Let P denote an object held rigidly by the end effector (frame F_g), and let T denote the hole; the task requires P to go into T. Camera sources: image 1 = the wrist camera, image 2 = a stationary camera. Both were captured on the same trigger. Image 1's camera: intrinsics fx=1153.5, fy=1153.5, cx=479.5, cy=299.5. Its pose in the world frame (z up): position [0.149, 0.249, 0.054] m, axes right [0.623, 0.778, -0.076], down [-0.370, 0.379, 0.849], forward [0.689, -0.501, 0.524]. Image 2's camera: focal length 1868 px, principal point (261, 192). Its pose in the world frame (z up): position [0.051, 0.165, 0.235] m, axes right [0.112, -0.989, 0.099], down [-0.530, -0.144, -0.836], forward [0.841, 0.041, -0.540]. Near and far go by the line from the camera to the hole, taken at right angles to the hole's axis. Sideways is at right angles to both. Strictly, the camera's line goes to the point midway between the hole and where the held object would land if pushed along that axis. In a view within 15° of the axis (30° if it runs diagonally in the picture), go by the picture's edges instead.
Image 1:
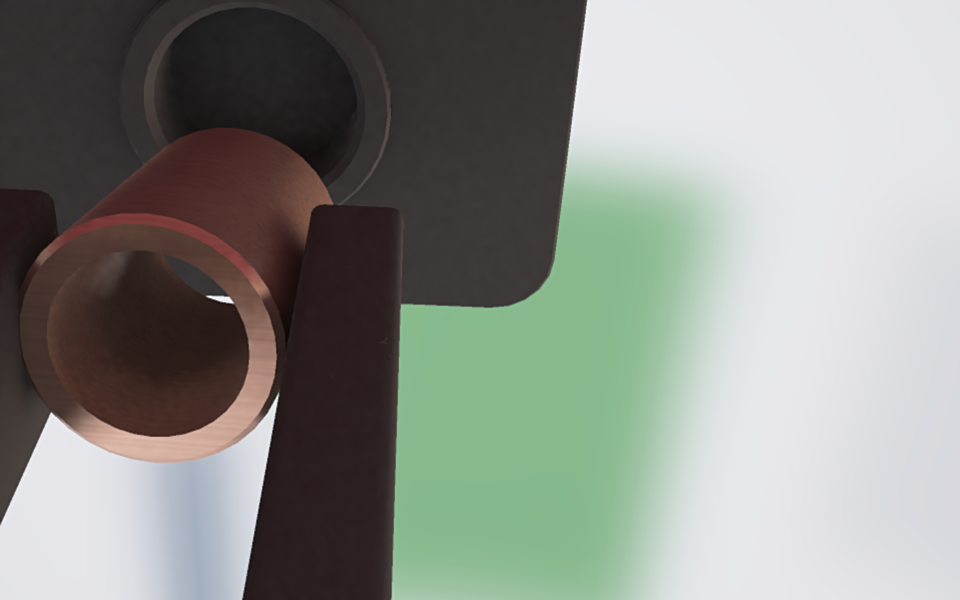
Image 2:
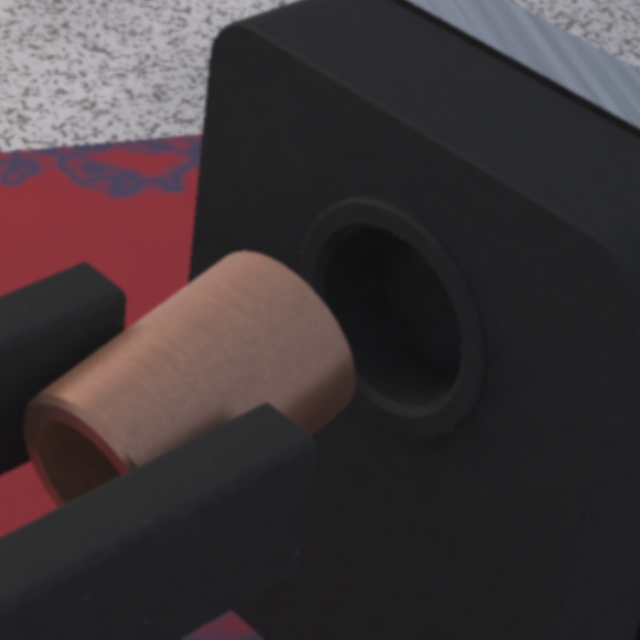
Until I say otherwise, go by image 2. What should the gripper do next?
Swing the object's rear end 10° up in the image and 5° toward the camera, pivoting on its leading end. Move the object 4 mm down in the image and 4 mm away from the camera. Then slide it straight in.
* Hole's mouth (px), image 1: (255, 109)
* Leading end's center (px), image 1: (234, 231)
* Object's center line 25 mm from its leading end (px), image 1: (163, 325)
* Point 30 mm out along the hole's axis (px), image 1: (214, 239)
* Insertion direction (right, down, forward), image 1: [-0.04, -0.53, 0.85]
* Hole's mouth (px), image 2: (385, 320)
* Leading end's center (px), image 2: (282, 334)
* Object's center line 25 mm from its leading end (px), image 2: (119, 462)
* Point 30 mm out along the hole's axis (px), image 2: (192, 416)
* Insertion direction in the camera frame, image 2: [0.73, -0.30, 0.61]
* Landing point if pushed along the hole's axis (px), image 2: (393, 281)
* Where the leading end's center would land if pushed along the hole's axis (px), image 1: (255, 157)
